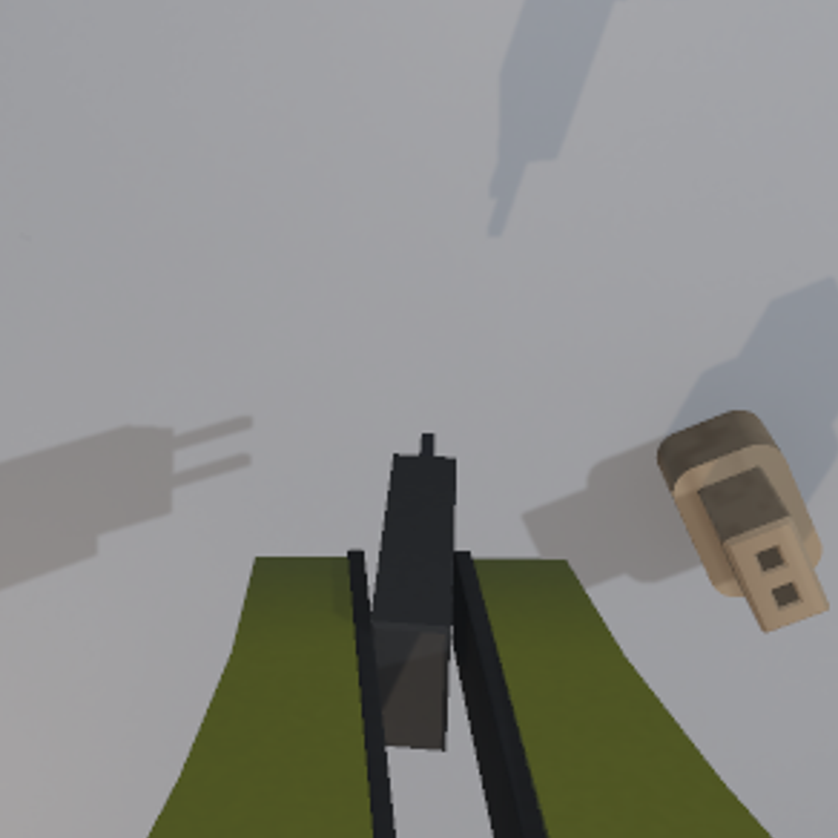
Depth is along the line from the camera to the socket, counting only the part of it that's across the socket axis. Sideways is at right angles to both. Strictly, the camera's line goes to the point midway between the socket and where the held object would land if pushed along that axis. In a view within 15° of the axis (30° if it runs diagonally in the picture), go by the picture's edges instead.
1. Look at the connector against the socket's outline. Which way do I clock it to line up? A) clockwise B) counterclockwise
B

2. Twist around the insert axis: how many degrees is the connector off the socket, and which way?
25.1°, clockwise

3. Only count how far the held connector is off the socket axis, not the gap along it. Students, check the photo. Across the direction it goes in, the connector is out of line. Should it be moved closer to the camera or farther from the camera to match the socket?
Farther

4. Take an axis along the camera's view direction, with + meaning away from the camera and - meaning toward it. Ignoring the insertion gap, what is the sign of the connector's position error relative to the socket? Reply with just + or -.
-

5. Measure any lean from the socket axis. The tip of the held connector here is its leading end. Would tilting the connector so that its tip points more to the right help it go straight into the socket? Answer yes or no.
no

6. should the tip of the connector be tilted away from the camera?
no

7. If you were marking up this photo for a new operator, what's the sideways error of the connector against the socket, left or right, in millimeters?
Left, 22.2 mm

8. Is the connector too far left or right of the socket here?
left
